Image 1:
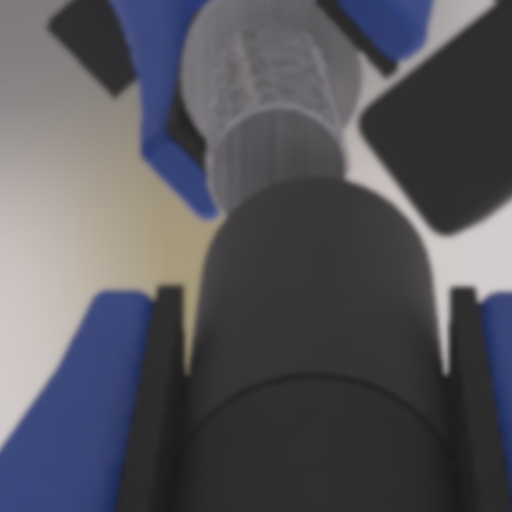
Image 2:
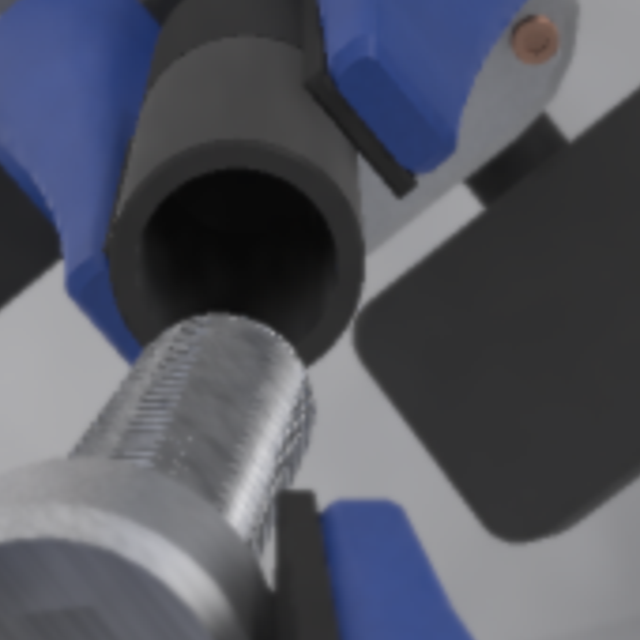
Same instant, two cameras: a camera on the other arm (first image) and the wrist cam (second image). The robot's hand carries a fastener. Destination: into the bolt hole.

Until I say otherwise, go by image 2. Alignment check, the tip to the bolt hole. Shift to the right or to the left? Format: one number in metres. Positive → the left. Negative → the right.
-0.001
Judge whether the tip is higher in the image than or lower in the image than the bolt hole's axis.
Lower
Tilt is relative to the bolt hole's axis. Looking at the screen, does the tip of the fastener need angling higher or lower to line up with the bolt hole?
Higher
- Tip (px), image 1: (278, 174)
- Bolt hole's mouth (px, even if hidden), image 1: (317, 285)
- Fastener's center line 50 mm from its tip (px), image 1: (272, 81)
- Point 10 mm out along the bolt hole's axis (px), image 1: (317, 241)
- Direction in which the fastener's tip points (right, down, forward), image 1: [0.02, 0.25, -0.97]
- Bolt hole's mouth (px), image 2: (236, 266)
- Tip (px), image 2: (221, 404)
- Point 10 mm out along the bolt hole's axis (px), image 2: (233, 304)
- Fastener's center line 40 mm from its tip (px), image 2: (127, 575)
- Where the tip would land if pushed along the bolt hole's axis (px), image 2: (227, 327)
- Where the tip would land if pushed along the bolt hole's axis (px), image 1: (274, 248)
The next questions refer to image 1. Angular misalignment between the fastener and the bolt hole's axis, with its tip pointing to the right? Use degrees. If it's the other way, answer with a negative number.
2
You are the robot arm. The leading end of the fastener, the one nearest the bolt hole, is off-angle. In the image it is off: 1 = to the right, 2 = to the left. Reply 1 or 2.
1
